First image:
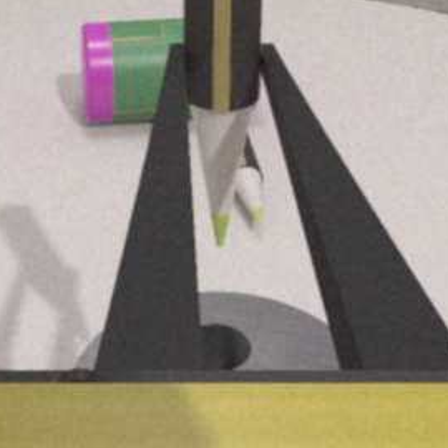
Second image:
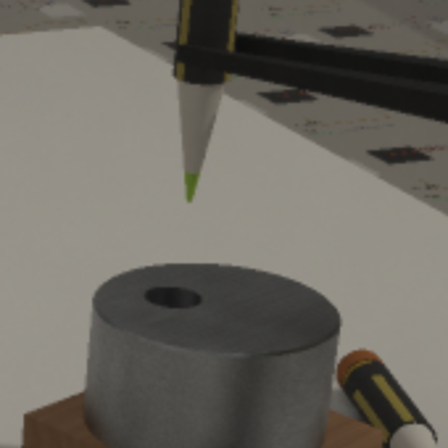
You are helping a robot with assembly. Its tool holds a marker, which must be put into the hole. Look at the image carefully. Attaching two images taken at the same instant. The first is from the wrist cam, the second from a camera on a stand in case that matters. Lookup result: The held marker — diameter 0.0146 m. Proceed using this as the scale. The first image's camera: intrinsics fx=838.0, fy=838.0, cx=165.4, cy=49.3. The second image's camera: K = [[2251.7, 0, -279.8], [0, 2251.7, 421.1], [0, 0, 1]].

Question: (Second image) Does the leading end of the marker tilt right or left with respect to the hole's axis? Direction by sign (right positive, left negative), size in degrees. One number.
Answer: 0
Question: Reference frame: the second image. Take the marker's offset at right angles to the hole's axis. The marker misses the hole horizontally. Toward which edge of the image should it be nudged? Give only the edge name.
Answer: left
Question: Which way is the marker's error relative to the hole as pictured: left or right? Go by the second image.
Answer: Right
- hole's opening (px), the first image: [215, 346]
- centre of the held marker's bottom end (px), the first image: [219, 245]
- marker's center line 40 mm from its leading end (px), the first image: [221, 65]
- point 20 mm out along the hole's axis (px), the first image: [217, 270]
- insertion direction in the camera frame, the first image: [0.00, 0.94, 0.35]
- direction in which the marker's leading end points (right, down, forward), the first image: [0.01, 0.94, 0.35]
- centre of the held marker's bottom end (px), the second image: [189, 201]
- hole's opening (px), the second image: [173, 297]
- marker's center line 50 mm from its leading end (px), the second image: [207, 14]
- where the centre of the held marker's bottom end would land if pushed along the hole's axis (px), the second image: [179, 298]
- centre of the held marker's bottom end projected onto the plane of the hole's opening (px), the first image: [217, 352]
